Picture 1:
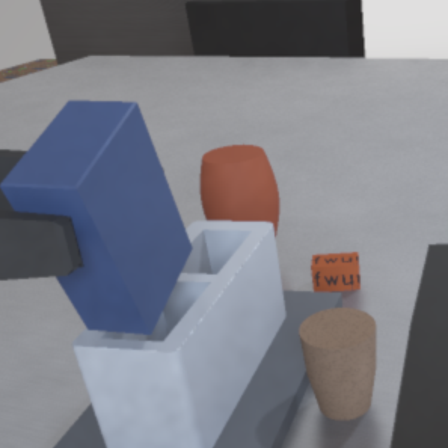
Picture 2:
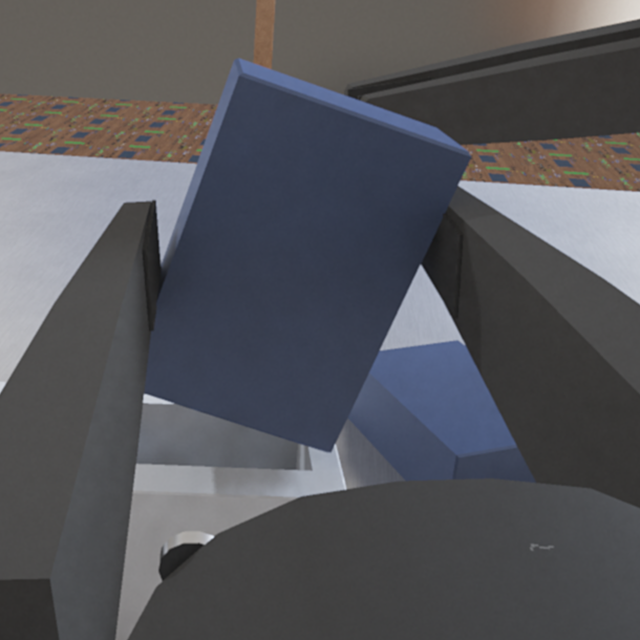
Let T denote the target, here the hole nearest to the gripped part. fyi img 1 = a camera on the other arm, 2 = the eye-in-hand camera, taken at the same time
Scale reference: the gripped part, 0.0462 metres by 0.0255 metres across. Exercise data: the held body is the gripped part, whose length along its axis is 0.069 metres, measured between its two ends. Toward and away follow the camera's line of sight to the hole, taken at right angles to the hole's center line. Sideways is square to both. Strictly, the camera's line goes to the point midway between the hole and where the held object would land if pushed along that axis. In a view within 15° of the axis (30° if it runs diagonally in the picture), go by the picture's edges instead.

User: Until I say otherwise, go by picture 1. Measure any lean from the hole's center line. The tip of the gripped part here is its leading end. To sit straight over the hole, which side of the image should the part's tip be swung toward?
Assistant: Left
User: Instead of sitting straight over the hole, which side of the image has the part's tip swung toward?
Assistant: Right
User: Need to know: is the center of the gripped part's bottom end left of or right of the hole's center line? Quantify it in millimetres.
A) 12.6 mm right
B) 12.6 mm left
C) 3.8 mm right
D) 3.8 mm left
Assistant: D
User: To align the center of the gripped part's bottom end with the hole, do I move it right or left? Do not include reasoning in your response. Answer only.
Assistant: right
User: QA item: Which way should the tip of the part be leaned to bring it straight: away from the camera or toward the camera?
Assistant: The tip should be leaned 16° toward the camera.
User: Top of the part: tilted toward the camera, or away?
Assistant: Toward
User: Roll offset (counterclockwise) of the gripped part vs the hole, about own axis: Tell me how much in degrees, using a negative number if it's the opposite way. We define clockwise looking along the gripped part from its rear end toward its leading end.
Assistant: 0
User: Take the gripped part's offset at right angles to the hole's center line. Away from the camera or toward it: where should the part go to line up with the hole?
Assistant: Away from it
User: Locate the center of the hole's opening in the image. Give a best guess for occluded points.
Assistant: [158, 308]
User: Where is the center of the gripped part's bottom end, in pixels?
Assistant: [143, 288]
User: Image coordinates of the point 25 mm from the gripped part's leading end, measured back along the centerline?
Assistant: [120, 241]
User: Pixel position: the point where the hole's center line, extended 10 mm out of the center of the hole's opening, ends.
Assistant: [153, 287]
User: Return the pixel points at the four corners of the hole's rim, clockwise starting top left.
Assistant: [155, 280], [210, 282], [163, 341], [100, 338]
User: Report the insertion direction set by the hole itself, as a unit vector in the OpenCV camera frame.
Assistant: [0.06, 0.86, 0.51]
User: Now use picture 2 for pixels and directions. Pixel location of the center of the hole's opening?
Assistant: [205, 434]
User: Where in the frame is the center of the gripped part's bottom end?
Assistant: [227, 394]
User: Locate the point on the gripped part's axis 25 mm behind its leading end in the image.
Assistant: [266, 297]
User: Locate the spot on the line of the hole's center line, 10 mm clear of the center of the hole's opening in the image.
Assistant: [207, 396]
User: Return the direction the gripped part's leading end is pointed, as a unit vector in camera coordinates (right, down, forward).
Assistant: [-0.32, 0.88, 0.34]
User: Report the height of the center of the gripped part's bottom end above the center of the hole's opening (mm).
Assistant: 11.9
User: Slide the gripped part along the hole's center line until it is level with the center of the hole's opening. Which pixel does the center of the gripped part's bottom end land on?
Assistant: [224, 438]
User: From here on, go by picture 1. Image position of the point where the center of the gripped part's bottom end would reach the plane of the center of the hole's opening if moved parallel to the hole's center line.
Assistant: [150, 314]
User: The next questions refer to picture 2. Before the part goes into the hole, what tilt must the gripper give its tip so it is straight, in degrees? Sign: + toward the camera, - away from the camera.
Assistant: -3°
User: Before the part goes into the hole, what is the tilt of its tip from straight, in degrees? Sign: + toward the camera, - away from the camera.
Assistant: +3°
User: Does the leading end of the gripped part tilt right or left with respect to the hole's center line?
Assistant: left
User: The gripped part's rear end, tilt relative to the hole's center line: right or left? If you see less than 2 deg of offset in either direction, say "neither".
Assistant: right
